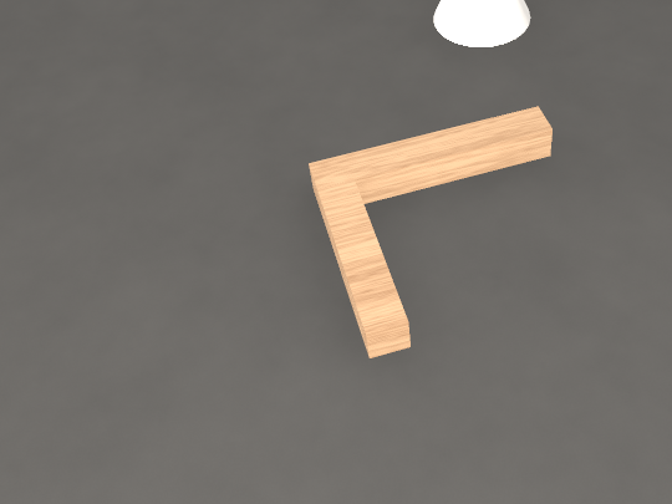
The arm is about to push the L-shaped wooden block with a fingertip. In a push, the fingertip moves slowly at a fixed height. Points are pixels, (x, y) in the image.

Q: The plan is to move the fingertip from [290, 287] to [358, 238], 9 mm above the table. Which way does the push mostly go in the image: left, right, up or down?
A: right

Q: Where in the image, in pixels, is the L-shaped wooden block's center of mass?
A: [403, 201]

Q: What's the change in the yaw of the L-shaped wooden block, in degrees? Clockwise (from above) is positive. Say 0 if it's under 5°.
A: 0
